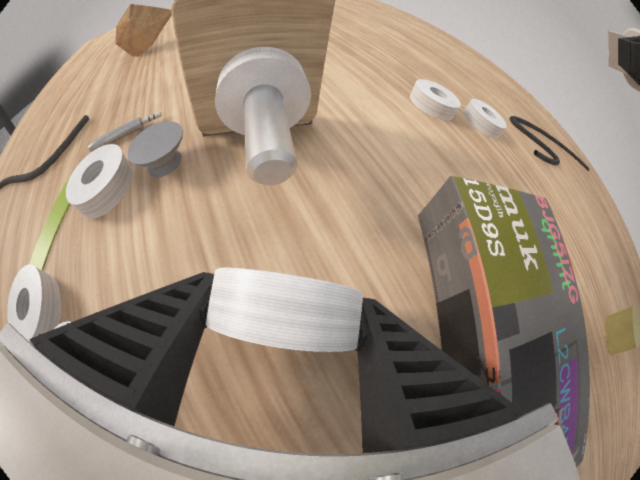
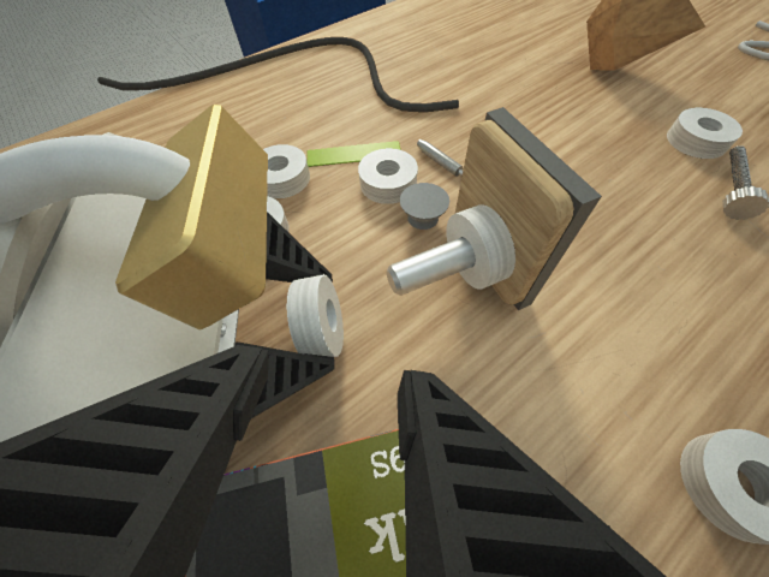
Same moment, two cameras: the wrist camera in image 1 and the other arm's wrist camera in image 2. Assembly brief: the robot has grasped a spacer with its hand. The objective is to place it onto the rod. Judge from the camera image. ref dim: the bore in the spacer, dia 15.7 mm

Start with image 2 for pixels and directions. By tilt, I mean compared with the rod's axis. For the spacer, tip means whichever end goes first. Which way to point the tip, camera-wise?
Away from the camera.

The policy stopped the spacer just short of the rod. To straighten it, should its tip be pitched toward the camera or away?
Its tip should be pitched away from the camera.

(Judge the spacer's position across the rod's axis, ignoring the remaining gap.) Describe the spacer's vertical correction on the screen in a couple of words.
Move it up

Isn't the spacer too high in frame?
No

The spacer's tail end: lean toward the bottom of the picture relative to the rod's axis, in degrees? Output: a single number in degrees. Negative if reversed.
-12

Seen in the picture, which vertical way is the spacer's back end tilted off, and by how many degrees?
Up, 12°

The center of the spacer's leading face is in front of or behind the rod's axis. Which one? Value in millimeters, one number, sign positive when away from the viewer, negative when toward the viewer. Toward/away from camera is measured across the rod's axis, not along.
7.5
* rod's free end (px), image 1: (272, 173)
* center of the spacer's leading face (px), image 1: (288, 285)
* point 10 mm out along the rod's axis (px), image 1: (277, 201)
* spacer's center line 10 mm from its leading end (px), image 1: (283, 322)
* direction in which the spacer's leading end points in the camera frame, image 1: [0.13, -0.94, 0.30]
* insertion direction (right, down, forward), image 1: [-0.22, -0.89, 0.40]
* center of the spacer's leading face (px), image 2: (331, 315)
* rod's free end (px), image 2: (391, 282)
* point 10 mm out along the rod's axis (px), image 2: (371, 290)
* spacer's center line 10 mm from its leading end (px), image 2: (311, 318)
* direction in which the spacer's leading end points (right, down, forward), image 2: [0.98, -0.18, -0.12]
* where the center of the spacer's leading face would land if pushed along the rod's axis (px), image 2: (391, 291)
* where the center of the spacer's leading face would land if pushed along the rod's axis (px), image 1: (272, 191)

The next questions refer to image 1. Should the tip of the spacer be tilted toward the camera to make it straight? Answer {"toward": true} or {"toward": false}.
{"toward": false}
